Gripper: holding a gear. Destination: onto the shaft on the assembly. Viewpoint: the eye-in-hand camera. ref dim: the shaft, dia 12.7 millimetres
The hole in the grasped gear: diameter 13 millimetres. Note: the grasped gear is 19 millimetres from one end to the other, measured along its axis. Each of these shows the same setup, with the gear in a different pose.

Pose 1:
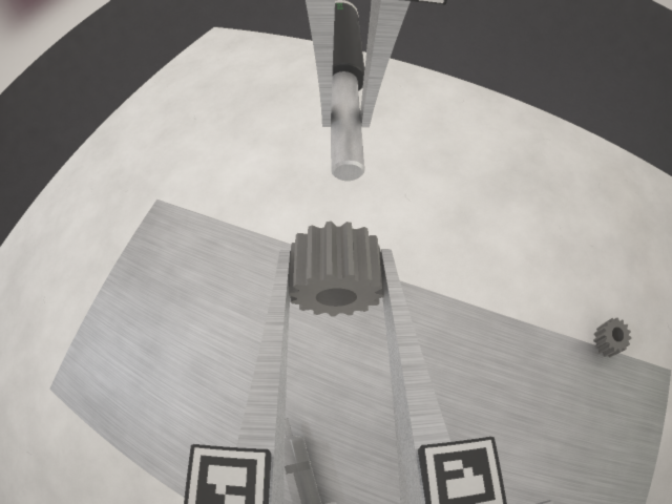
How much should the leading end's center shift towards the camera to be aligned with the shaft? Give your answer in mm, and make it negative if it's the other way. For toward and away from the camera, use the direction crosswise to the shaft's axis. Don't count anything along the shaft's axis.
1

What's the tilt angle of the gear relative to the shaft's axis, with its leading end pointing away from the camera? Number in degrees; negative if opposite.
8

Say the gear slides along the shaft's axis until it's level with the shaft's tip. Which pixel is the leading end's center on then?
(333, 174)

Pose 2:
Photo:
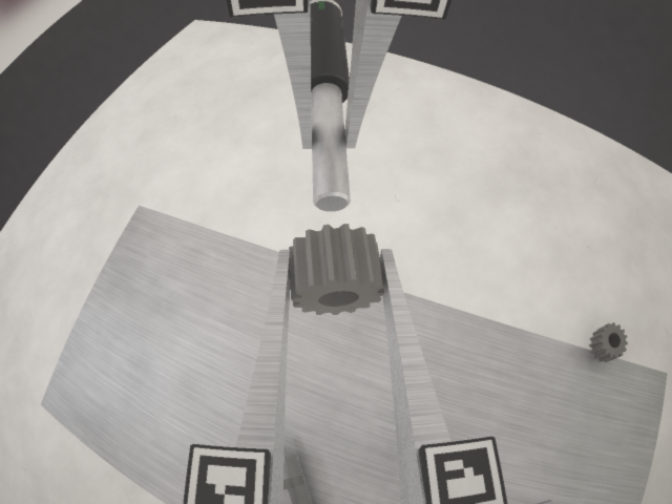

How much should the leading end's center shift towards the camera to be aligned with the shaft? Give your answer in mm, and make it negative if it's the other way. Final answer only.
6

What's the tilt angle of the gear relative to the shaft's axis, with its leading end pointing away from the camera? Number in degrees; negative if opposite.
6

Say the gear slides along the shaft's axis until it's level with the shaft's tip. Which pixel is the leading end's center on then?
(331, 212)

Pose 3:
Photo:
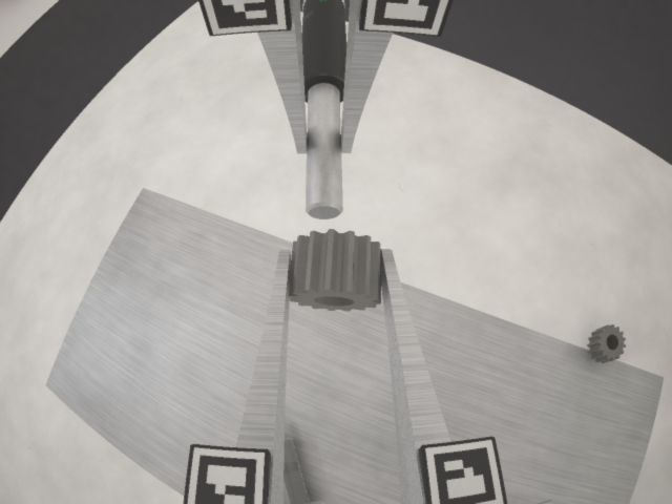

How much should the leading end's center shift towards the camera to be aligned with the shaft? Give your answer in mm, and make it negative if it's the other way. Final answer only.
5

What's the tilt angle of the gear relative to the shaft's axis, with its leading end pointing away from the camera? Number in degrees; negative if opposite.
2

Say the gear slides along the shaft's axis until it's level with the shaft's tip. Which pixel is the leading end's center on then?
(336, 218)

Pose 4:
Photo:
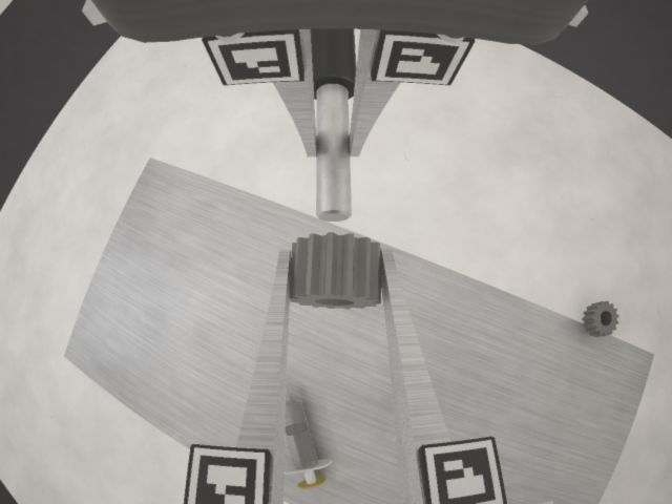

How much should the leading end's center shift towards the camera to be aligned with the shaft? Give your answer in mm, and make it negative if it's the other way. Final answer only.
-6

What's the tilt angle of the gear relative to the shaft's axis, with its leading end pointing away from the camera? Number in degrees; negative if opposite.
6

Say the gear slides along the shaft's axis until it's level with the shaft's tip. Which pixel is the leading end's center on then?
(336, 213)

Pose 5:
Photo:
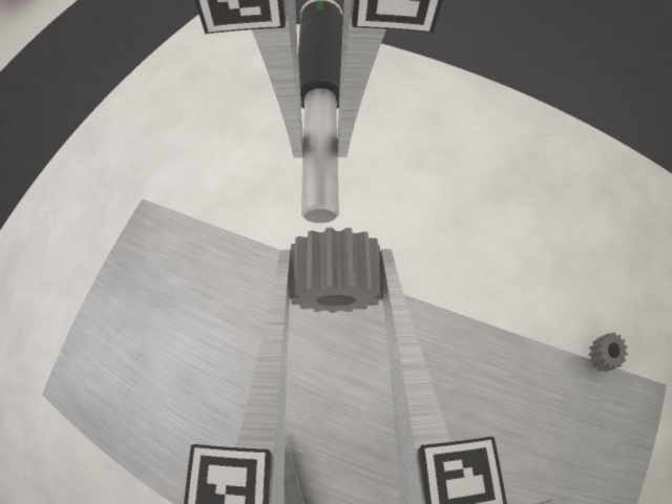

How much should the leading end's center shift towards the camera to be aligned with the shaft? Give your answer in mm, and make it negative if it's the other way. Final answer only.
6

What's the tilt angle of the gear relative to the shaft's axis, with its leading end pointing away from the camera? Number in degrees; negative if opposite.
3

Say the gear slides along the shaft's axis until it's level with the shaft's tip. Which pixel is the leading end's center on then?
(334, 223)

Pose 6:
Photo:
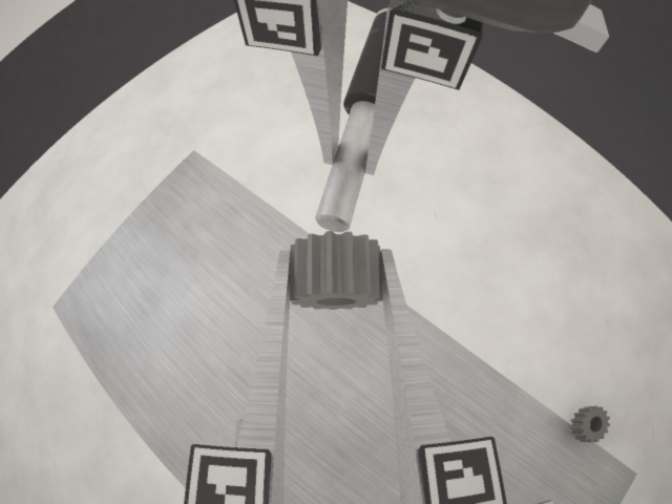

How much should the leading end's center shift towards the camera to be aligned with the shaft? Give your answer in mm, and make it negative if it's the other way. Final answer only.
-3

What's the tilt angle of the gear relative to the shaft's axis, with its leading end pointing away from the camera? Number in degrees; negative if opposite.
2

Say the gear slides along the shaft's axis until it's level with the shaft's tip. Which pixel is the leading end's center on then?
(341, 225)
